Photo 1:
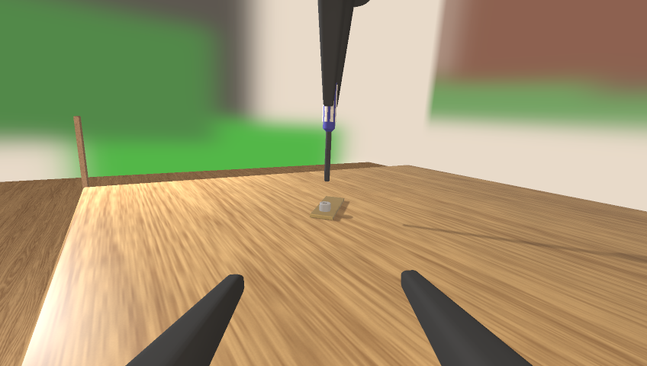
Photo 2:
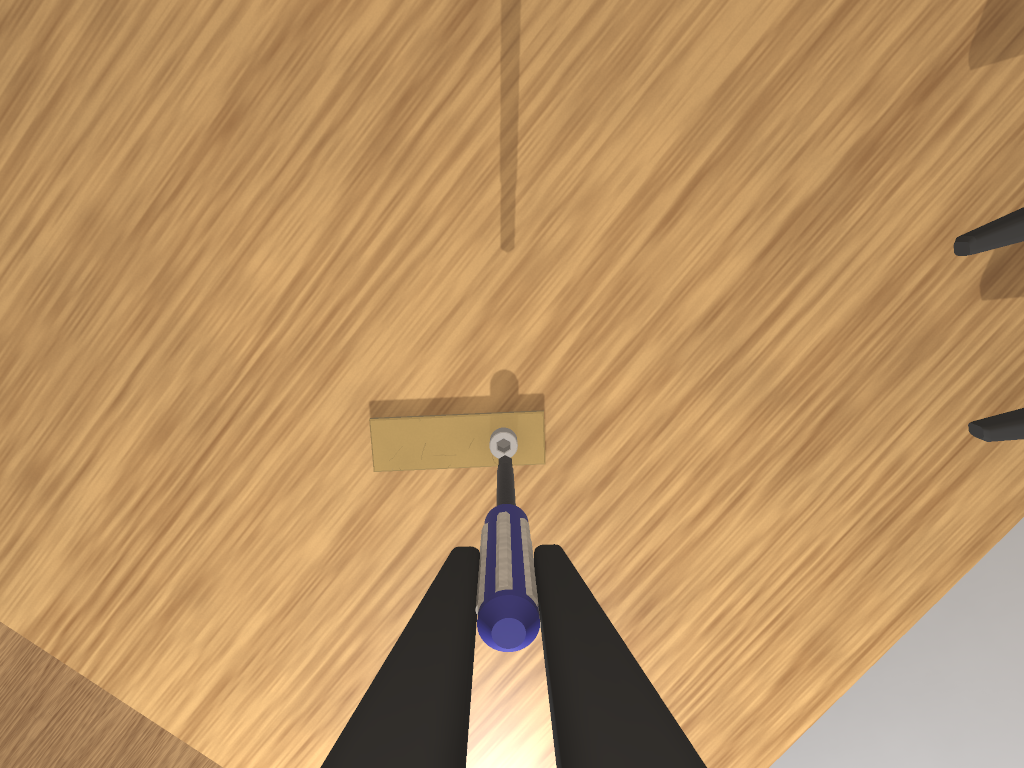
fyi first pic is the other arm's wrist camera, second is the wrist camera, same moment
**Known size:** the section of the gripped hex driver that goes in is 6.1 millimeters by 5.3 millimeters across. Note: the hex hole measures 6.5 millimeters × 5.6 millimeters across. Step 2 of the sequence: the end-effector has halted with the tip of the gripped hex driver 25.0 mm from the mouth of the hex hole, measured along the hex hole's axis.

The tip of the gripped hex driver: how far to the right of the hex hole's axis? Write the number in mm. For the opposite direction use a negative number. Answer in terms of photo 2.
0.6
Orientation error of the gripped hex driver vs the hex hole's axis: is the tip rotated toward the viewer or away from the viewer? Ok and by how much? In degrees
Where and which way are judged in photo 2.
toward, 1.0°
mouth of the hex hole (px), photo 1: x=325, y=202
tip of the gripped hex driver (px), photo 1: x=326, y=180
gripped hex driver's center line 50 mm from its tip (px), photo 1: x=328, y=134
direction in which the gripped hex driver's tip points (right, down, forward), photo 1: [-0.04, 0.98, 0.21]
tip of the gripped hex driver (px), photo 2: x=505, y=462
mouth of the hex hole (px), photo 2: x=503, y=445
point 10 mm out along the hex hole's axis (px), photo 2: x=503, y=452
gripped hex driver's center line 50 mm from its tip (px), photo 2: x=506, y=515
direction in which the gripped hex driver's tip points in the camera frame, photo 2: [-0.02, -0.17, 0.98]
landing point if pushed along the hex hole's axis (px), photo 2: x=504, y=444
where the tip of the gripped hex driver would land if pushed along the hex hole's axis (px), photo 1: x=325, y=203
